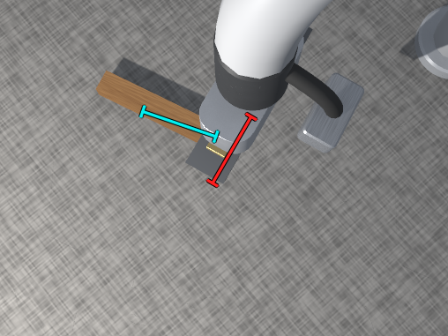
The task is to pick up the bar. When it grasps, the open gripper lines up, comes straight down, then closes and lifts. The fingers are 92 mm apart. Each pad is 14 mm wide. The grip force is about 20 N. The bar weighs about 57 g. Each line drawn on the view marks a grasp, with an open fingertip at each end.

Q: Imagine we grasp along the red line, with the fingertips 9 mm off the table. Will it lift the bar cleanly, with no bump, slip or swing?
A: No
